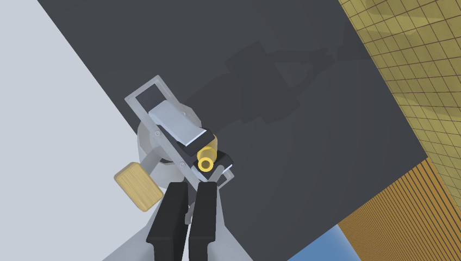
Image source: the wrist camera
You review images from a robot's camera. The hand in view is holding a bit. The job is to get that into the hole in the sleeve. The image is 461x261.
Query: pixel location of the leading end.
x=221, y=168

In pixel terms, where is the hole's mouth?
x=205, y=164

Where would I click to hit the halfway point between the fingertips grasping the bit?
x=193, y=203

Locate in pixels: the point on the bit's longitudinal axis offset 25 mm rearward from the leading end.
x=207, y=188

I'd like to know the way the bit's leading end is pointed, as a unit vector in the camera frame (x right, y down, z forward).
[0.19, -0.22, 0.96]

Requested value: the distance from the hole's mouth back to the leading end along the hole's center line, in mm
6.5

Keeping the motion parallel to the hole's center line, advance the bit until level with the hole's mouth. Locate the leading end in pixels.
x=221, y=163

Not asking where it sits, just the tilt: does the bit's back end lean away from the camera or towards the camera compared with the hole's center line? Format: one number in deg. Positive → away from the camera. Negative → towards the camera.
1

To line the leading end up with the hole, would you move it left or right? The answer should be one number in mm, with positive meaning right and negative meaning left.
-7.4

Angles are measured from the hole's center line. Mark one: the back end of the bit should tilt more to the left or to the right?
right

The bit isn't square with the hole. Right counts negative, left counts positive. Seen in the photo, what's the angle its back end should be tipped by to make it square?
-12°

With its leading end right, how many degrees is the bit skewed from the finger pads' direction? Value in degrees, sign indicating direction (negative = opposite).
12
